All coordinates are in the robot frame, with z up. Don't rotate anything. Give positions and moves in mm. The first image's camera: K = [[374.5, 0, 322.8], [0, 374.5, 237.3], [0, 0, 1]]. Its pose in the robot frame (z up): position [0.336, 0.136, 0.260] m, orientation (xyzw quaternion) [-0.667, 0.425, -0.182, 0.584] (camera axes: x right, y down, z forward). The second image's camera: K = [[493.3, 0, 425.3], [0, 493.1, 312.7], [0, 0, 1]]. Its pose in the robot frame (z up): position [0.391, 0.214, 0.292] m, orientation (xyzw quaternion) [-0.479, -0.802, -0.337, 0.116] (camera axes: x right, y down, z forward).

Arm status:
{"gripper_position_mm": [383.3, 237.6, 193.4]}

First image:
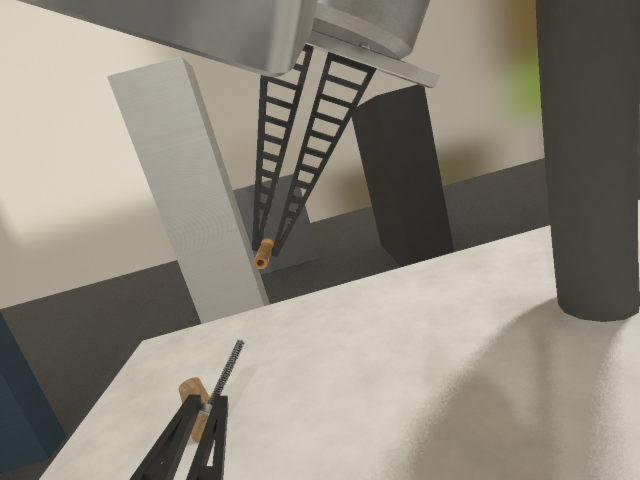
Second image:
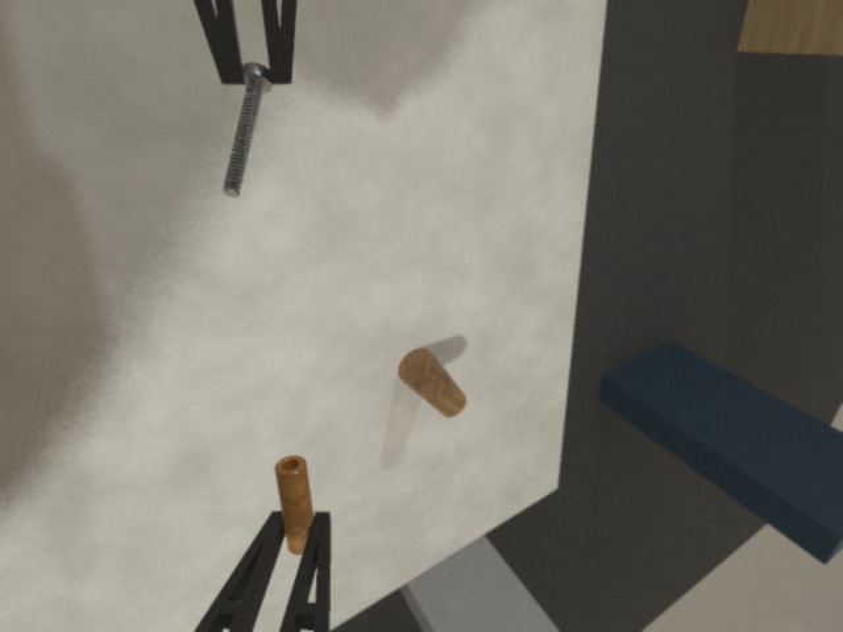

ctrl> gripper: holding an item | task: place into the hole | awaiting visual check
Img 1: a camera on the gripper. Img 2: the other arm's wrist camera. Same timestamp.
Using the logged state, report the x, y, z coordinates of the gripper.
[383.3, 237.6, 193.4]

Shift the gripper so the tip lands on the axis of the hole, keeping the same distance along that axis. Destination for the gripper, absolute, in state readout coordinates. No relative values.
[381.6, 239.9, 194.5]
